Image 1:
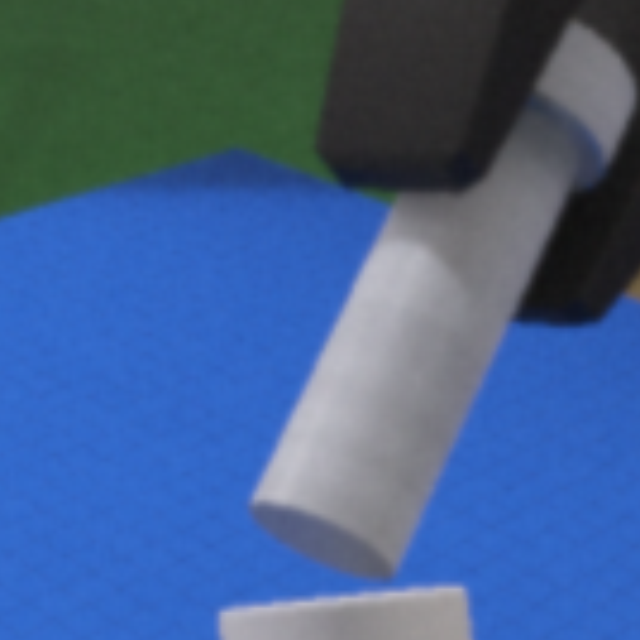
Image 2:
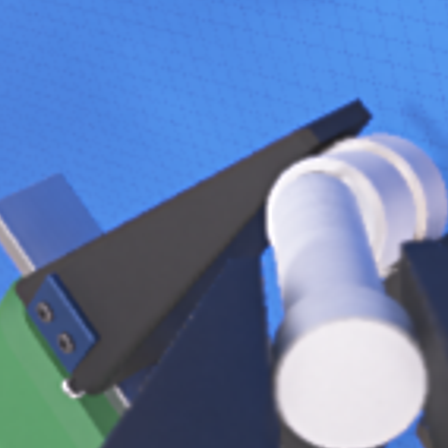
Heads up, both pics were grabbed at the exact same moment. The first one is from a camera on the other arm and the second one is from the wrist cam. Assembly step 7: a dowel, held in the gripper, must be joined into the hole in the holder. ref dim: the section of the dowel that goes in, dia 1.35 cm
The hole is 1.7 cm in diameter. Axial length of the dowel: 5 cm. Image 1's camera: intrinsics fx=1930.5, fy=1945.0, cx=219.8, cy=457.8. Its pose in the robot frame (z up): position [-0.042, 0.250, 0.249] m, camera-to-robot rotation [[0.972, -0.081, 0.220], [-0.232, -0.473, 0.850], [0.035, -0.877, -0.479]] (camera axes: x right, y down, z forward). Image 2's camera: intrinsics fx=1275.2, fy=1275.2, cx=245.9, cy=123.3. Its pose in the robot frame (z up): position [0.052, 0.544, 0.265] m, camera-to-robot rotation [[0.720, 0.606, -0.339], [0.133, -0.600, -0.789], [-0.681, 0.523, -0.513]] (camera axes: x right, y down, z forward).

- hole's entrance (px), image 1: (341,598)
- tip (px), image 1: (321,541)
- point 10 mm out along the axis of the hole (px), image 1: (328,478)
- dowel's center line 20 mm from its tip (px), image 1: (415,340)
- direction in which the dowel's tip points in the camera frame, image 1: [-0.42, 0.86, -0.28]
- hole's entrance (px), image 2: (324,223)
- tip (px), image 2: (315,214)
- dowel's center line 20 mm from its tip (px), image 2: (327,272)
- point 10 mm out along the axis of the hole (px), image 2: (295,234)
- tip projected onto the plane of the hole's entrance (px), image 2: (329,209)
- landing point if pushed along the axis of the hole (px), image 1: (327,600)
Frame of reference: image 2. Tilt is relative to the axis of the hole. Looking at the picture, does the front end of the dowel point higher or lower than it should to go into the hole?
higher
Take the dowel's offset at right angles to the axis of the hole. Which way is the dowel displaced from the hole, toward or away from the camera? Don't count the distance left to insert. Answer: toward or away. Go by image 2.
toward
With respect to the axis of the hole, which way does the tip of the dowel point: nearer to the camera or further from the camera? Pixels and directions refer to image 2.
further
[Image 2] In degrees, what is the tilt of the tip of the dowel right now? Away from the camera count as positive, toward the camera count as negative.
+24°
